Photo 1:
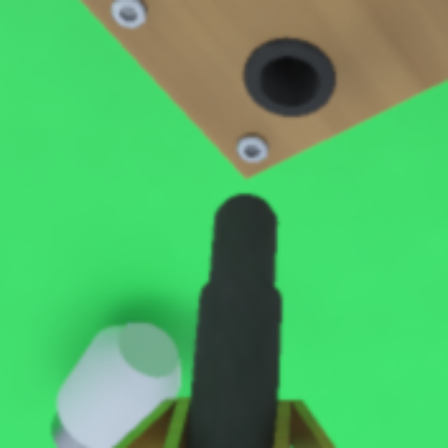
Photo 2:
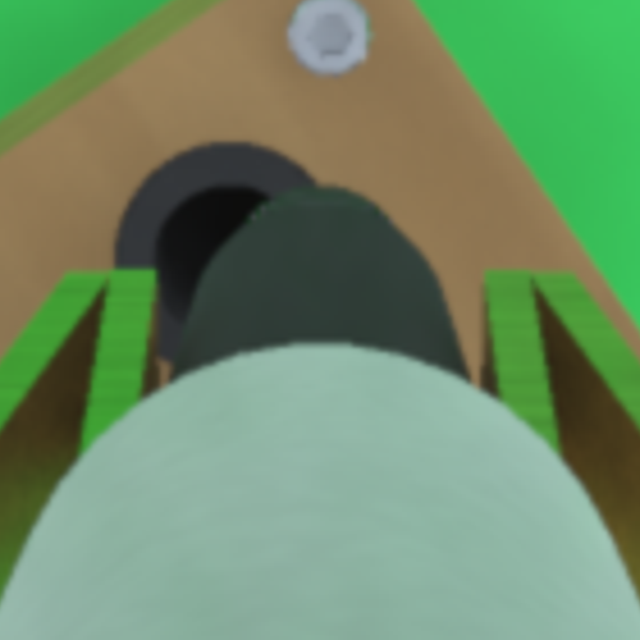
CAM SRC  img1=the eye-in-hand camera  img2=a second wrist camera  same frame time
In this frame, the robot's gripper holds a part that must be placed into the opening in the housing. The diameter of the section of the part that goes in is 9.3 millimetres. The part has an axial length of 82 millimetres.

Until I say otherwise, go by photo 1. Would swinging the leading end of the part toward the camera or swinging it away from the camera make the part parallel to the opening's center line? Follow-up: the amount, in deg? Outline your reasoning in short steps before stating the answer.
Leading end at (246, 211)
30 mm back along its center line: (236, 377)
If it were straight, that would be at (227, 371)
The difference has a component of 4.7 px away from the camera
At about 4.73 px/mm, that's 4.7 / 4.73 = 1.0 mm
Its rear end leans asin(1.0 / 30) = 2° that way, so its leading end points toward the camera
So: away, 2°
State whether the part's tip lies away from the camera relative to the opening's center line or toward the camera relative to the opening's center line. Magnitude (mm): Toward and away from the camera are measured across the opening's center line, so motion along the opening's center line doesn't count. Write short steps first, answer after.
Leading end at (246, 211), opening at (289, 82)
Gap along the axis ≈ 24.5 mm
Pushed straight in, it lands at (259, 103)
Its miss has a component of 24.7 px away from the camera
Scale that way ≈ 5.18 px/mm
Offset = 24.7 / 5.18 = 4.8 mm
So: away, 4.8 mm
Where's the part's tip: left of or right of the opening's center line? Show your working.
Leading end at (246, 211), opening at (289, 82)
Gap along the axis ≈ 24.5 mm
Pushed straight in, it lands at (259, 103)
Its miss has a component of 26.9 px left
Scale that way ≈ 6.43 px/mm
Offset = 26.9 / 6.43 = 4.2 mm
So: left
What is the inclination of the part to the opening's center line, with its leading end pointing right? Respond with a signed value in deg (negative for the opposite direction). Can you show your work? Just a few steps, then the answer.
Leading end at (246, 211)
30 mm back along its center line: (236, 377)
If it were straight, that would be at (227, 371)
The difference has a component of 9.5 px right
At about 7.61 px/mm, that's 9.5 / 7.61 = 1.2 mm
Its rear end leans asin(1.2 / 30) = 2° that way, so its leading end points left
So: -2
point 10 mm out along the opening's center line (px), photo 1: (285, 124)
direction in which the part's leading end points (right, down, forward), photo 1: [0.01, -0.83, 0.56]
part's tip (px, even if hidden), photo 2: (320, 273)
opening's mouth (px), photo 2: (229, 262)
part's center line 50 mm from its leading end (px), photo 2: (320, 565)
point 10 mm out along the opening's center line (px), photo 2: (228, 297)
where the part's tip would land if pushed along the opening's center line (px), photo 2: (305, 191)
